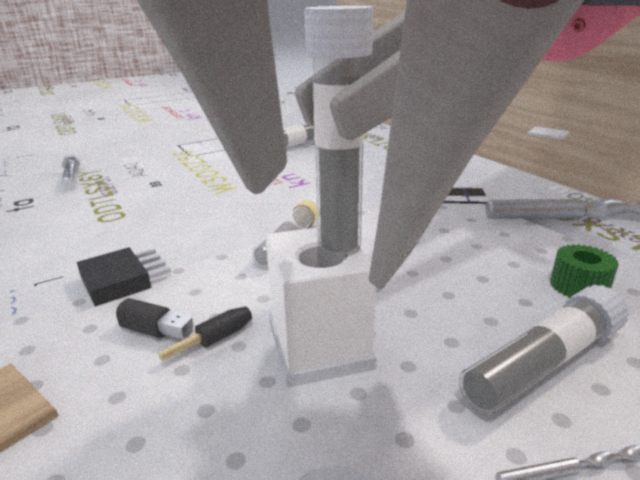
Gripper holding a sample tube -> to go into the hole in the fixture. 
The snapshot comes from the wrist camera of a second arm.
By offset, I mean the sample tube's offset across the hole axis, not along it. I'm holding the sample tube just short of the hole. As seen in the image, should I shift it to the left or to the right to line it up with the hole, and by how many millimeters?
To the left, 6.7 mm
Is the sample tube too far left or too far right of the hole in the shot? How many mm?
Right, 6.7 mm
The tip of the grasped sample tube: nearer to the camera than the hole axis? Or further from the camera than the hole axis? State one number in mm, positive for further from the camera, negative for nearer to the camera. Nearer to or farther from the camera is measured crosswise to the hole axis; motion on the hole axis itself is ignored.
5.4
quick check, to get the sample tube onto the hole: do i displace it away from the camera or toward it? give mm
toward the camera, 5.4 mm
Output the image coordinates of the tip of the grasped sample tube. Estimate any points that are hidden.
[339, 246]
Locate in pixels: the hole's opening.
[321, 254]
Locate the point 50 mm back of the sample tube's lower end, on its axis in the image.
[339, 111]
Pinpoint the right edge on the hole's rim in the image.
[344, 253]
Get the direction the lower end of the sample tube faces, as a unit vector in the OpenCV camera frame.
[0.02, 0.88, 0.47]
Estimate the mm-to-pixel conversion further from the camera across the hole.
1.4
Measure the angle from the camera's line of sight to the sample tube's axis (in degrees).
61 degrees
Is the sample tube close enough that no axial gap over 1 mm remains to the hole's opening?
Yes
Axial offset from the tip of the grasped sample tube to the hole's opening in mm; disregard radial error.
0.2 mm
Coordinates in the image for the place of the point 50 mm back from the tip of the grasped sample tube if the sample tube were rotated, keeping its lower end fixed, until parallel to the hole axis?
[339, 111]
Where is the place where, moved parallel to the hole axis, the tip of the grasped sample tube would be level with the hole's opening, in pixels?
[339, 246]
